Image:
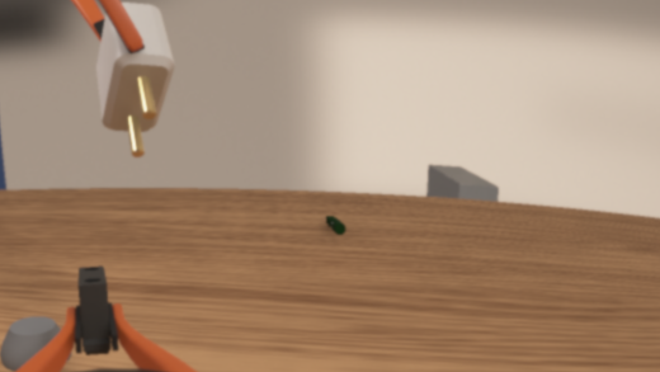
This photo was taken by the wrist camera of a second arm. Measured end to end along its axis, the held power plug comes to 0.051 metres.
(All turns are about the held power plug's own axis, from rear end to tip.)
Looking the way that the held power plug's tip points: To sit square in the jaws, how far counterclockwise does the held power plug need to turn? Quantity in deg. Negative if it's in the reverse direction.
-14
